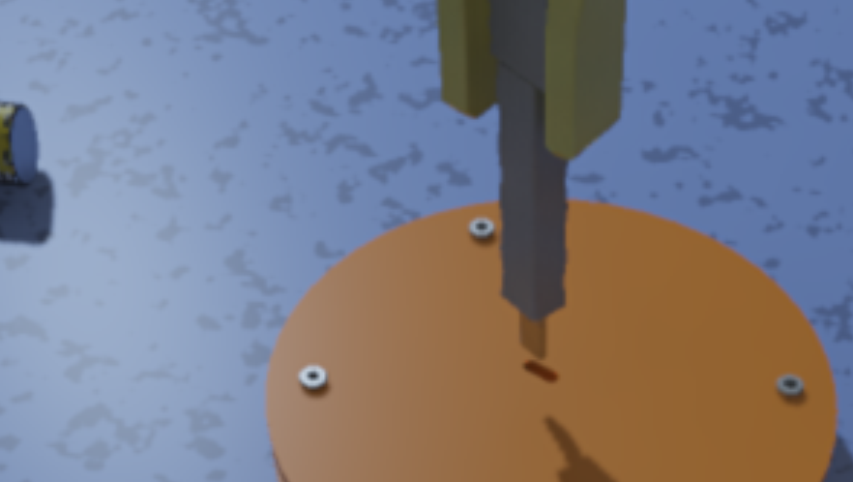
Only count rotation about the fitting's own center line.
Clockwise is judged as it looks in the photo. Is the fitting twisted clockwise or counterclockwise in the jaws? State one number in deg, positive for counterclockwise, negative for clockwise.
-15
